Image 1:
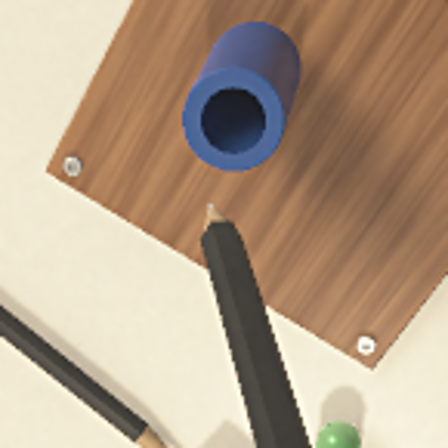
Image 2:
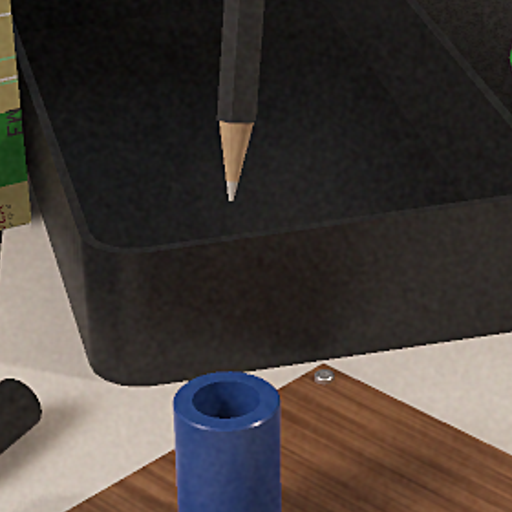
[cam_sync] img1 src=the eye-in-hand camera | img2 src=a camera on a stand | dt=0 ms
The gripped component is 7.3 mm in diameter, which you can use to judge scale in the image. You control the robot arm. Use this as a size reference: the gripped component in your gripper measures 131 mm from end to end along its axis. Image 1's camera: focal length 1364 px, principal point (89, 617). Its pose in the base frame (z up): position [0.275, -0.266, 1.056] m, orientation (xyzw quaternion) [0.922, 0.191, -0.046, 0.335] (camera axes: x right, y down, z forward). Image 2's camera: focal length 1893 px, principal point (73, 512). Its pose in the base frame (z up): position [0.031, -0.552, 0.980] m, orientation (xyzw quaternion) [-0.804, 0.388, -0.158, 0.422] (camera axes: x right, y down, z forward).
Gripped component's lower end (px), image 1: (210, 205)
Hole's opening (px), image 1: (233, 121)
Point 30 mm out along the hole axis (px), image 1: (211, 172)
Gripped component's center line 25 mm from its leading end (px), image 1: (228, 263)
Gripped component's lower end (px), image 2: (231, 200)
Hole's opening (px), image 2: (226, 399)
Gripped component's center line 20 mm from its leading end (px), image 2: (238, 90)
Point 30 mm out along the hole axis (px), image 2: (222, 264)
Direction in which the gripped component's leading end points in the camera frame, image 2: [-0.03, 0.92, 0.39]
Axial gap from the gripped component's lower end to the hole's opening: 42.4 mm
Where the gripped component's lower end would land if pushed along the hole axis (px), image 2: (236, 395)
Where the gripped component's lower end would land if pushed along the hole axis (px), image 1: (241, 129)

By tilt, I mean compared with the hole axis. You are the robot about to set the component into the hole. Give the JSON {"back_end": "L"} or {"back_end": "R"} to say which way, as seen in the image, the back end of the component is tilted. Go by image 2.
{"back_end": "R"}

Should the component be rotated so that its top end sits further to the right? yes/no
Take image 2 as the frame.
no

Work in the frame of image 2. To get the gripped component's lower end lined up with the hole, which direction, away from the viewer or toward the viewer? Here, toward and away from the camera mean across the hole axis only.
Toward

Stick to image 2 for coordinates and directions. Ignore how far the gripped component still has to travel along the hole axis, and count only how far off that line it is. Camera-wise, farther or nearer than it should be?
Farther

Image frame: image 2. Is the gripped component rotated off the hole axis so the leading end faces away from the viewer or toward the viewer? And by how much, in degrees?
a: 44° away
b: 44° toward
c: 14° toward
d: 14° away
c

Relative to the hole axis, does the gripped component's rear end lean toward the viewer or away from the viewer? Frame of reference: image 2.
Away
